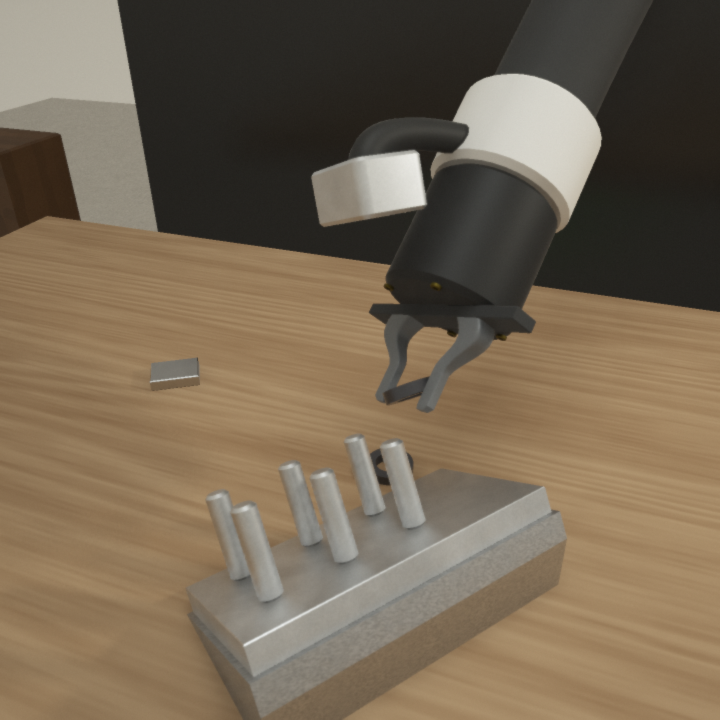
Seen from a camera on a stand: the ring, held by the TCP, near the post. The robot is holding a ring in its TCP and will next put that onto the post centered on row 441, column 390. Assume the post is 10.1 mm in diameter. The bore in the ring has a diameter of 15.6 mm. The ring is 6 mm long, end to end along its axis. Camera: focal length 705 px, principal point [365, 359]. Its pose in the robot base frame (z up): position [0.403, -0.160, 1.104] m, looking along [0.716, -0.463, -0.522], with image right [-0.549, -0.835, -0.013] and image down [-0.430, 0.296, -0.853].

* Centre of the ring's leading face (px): [413, 396]
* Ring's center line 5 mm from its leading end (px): [410, 385]
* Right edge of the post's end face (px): [399, 438]
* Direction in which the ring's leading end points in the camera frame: [0.31, 0.94, -0.13]
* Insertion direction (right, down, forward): [0.28, 0.95, 0.11]
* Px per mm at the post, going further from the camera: 0.6
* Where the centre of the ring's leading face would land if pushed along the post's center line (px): [421, 421]
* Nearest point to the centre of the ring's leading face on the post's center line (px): [382, 414]
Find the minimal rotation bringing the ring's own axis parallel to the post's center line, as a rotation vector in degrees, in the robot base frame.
[-4, -13, 2]
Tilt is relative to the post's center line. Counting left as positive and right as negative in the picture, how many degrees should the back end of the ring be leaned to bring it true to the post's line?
-3°
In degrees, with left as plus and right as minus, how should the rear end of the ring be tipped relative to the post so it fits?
-3°
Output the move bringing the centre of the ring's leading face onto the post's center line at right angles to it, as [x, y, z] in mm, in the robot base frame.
[-9.0, 23.0, 5.0]
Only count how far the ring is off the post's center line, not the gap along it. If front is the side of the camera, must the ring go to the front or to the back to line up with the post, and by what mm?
To the front, 20.3 mm.
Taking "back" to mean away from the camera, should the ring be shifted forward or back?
forward
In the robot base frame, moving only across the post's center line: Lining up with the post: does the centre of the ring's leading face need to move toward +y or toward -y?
+y
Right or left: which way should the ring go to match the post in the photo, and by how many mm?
Left, 15.0 mm
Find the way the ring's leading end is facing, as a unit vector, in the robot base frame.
[-0.67, 0.08, -0.74]
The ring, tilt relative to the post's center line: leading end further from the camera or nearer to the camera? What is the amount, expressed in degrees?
14 degrees nearer
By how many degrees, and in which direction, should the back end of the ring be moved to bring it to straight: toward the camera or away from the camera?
14°, toward the camera
